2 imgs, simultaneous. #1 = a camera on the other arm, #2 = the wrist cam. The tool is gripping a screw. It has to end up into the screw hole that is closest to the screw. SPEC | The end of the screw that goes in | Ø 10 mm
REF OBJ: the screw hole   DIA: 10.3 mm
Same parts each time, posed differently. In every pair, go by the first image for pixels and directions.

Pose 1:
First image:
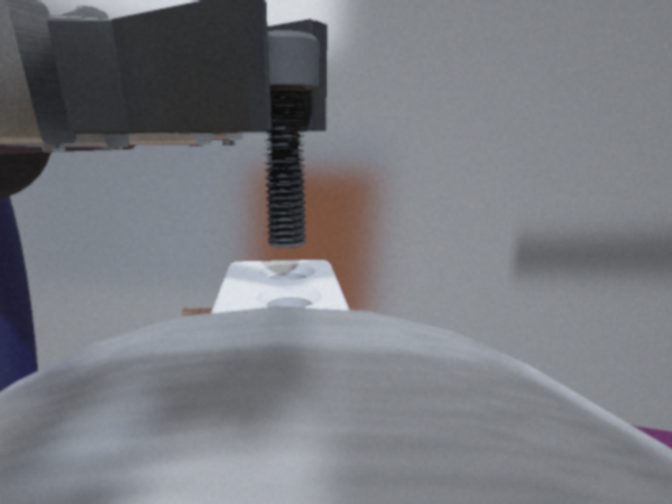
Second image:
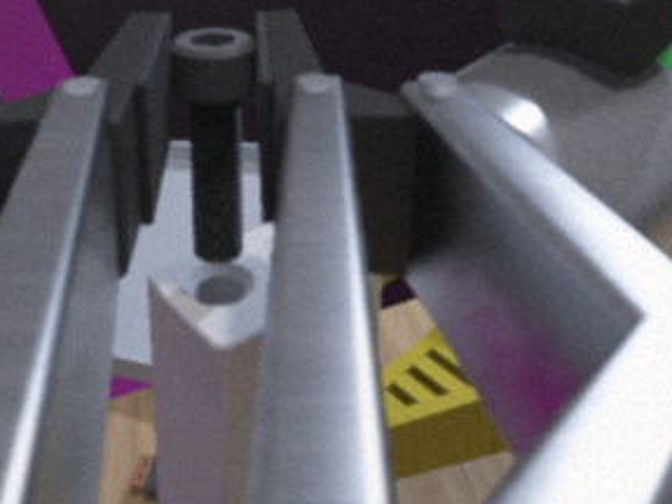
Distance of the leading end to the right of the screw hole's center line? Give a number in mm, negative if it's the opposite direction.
0.0
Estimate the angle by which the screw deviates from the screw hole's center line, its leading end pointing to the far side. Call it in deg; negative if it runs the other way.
0
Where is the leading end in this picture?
(286, 243)
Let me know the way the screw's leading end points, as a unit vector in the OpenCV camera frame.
[0.01, 0.91, 0.42]

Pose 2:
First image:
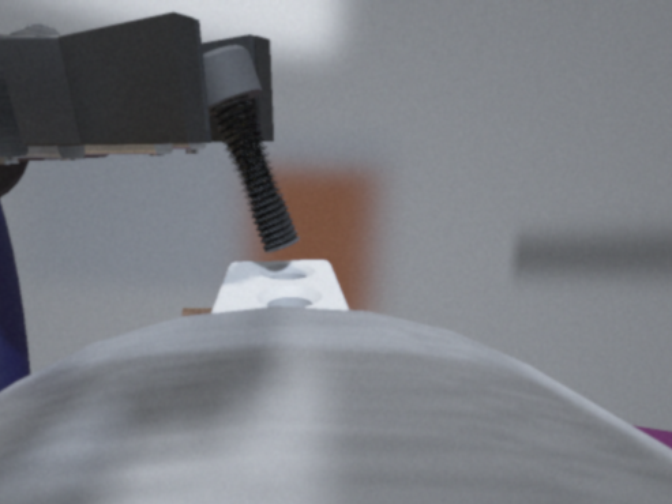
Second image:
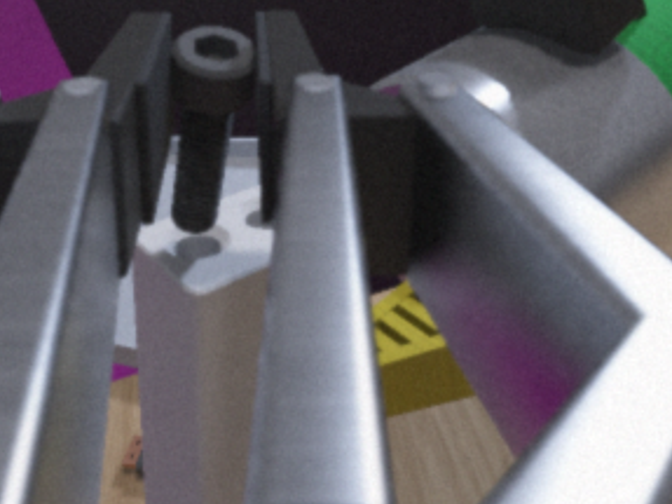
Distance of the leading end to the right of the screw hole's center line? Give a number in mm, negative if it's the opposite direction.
-1.2
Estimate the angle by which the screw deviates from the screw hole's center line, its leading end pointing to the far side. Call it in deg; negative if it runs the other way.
-3
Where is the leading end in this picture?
(282, 245)
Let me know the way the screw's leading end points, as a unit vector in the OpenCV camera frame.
[0.33, 0.87, 0.36]

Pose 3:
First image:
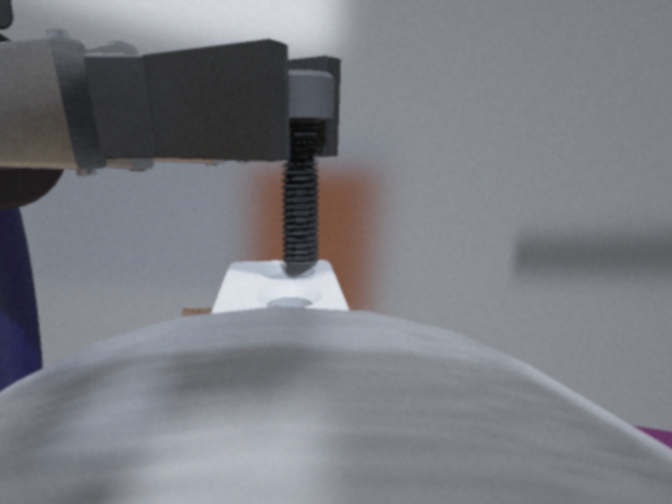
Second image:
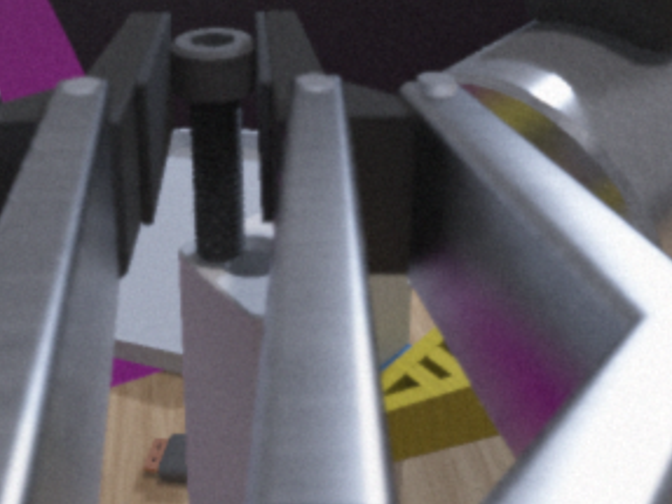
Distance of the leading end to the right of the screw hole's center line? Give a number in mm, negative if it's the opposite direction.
3.5
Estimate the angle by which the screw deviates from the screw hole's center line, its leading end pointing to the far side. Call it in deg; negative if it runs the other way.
-1
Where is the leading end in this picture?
(300, 261)
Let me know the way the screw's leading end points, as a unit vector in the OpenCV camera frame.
[0.01, 0.91, 0.41]

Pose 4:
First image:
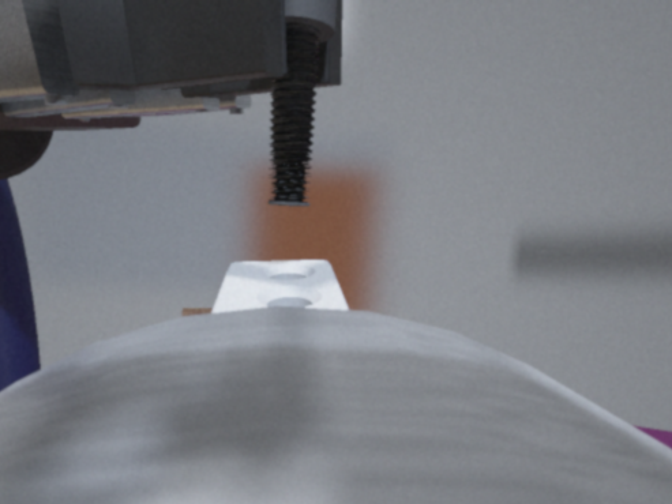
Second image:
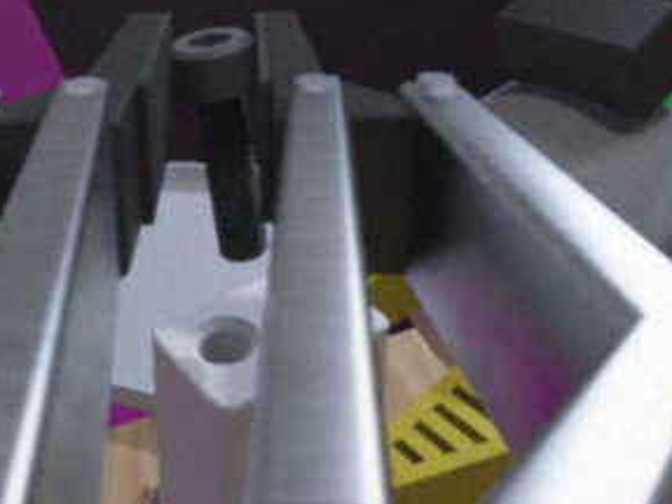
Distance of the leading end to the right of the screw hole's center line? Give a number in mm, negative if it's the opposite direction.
0.7
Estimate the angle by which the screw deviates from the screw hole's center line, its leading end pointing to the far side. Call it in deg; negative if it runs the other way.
-6
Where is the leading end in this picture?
(288, 205)
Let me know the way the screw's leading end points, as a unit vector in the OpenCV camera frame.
[-0.05, 0.95, 0.32]
